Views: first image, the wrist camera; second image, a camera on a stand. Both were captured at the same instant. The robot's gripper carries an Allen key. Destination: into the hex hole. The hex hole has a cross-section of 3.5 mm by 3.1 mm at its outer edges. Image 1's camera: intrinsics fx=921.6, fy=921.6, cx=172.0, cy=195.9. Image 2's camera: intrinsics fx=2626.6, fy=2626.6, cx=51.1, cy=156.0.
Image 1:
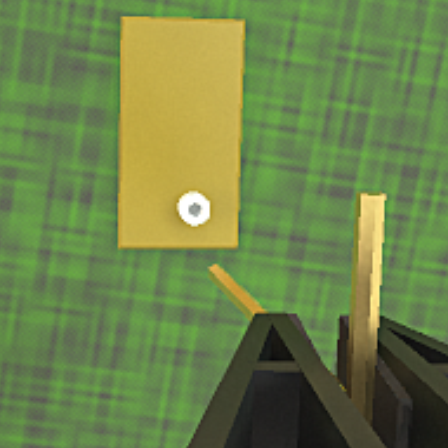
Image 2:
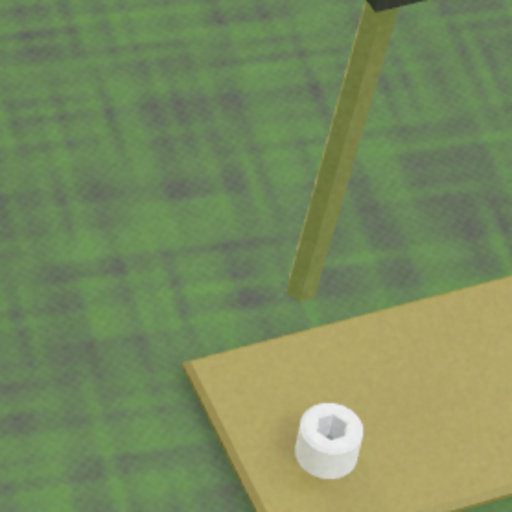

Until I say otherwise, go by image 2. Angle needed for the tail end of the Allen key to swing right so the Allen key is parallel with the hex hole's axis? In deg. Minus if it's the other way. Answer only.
-3
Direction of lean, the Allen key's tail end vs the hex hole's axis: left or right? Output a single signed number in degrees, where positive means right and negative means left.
3
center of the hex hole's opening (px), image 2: [332, 426]
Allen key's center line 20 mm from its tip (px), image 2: [336, 165]
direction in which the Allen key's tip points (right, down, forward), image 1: [-0.18, -0.14, 0.97]
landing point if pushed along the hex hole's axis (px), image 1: [198, 244]
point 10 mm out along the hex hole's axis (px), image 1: [201, 218]
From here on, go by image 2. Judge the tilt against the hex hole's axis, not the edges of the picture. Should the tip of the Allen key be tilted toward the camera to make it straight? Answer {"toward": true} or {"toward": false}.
{"toward": true}
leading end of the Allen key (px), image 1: [215, 272]
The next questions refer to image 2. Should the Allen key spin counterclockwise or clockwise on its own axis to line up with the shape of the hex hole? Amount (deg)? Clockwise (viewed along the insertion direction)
0°
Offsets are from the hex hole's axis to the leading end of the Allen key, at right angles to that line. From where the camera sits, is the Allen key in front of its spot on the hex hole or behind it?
in front
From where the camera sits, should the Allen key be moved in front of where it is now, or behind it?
behind
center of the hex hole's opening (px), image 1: [195, 210]
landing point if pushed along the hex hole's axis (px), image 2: [269, 450]
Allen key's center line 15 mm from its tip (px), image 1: [233, 290]
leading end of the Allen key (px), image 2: [300, 290]
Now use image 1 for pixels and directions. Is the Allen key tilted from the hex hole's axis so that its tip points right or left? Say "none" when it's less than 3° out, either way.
left
